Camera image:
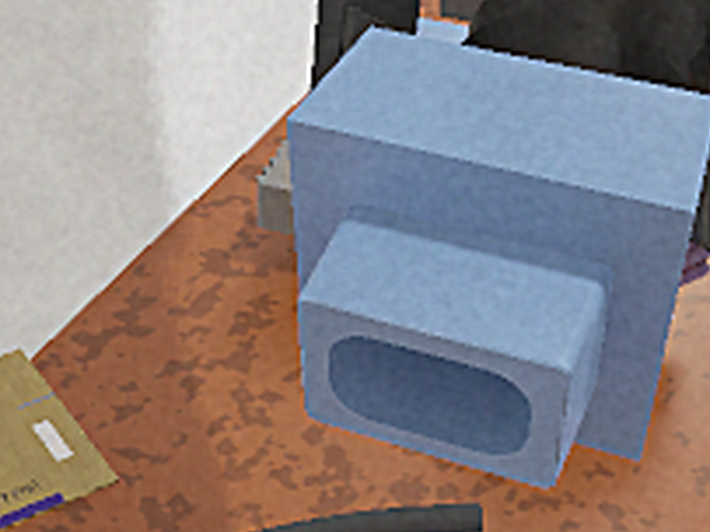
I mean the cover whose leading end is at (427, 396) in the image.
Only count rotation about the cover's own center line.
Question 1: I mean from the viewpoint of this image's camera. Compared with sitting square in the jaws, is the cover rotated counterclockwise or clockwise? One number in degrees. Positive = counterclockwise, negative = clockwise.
-15
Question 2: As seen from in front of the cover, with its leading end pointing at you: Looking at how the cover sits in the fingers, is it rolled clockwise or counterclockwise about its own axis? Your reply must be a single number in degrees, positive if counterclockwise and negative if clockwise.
-15
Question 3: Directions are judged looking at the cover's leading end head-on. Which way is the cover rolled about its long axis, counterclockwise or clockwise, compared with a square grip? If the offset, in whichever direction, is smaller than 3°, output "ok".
clockwise
